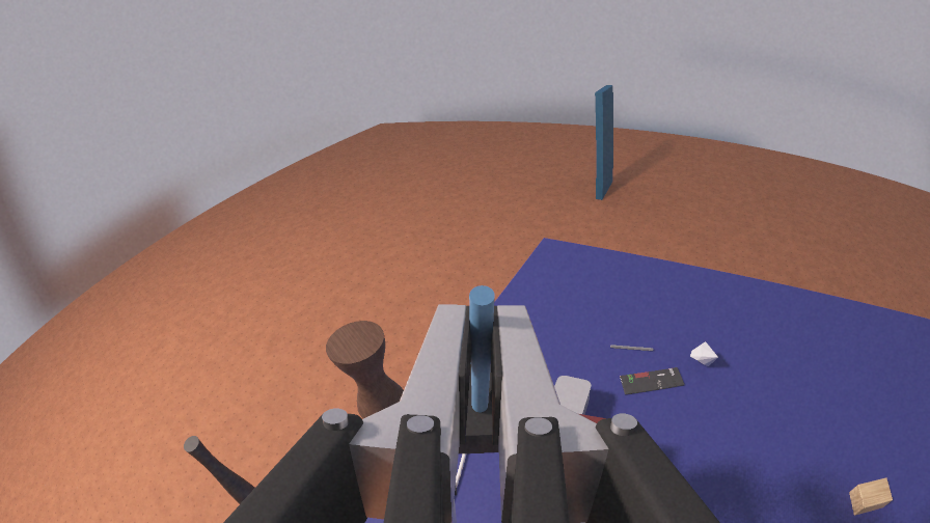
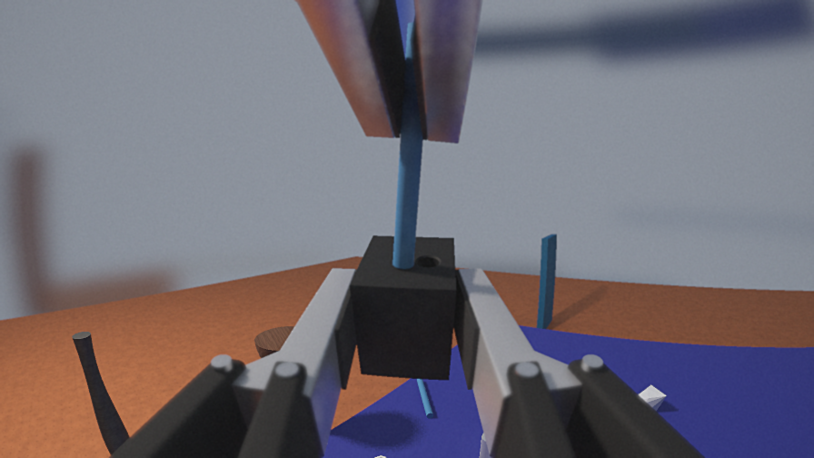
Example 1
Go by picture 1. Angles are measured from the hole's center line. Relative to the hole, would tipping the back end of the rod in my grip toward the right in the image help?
No
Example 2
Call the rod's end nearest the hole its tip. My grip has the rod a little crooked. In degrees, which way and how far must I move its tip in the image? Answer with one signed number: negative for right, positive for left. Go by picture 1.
-4°
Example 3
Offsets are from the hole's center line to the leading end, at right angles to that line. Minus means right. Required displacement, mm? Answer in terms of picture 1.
-8.2 mm
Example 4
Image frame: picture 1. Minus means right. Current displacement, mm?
8.2 mm
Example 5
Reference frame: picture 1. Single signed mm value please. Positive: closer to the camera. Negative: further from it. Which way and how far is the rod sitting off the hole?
3.0
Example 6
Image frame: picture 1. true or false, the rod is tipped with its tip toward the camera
true
